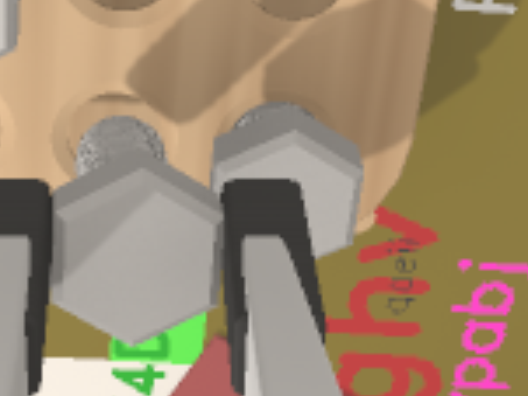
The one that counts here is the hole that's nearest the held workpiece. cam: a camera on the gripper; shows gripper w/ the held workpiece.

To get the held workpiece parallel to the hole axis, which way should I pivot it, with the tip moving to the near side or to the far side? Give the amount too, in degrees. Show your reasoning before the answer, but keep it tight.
Tip at (120, 156)
30 mm back along its center line: (135, 247)
If it were straight, that would be at (117, 285)
The difference has a component of 35.9 px to the near side
At about 7.41 px/mm, that's 35.9 / 7.41 = 4.8 mm
Its rear end leans asin(4.8 / 30) = 9° that way, so its tip points to the far side
Final answer: 9 degrees to the near side

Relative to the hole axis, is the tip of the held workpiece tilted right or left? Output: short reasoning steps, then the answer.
Tip at (120, 156)
30 mm back along its center line: (135, 247)
If it were straight, that would be at (117, 285)
The difference has a component of 16.8 px right
At about 8.84 px/mm, that's 16.8 / 8.84 = 1.9 mm
Its rear end leans asin(1.9 / 30) = 4° that way, so its tip points left
Final answer: Left

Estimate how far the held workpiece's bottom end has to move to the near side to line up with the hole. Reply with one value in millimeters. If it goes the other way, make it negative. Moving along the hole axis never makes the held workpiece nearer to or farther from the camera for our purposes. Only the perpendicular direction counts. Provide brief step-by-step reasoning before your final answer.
Tip at (120, 156), hole at (114, 139)
Gap along the axis ≈ 7.1 mm
Pushed straight in, it lands at (120, 131)
Its miss has a component of 9.0 px to the near side
Scale that way ≈ 6.55 px/mm
Offset = 9.0 / 6.55 = 1.4 mm
Final answer: -1.4

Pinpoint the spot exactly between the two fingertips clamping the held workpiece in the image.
(136, 215)

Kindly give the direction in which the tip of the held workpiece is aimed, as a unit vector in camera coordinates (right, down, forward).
[-0.07, -0.40, 0.92]

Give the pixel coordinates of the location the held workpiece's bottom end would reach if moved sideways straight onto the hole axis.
(113, 165)
